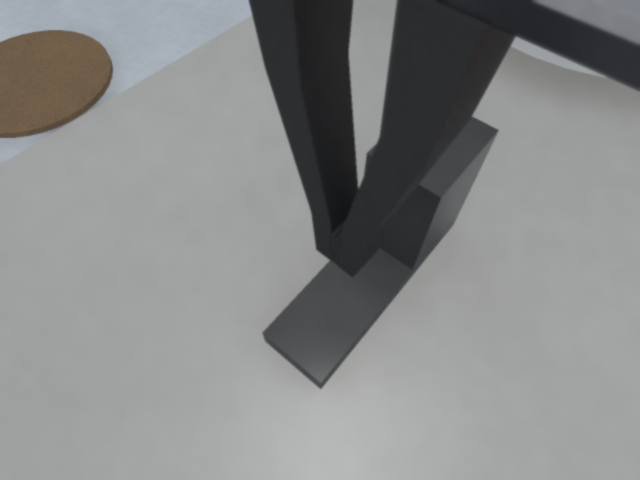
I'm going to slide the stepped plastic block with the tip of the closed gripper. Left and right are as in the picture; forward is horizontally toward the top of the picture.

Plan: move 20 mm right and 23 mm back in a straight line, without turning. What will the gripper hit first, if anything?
Nothing
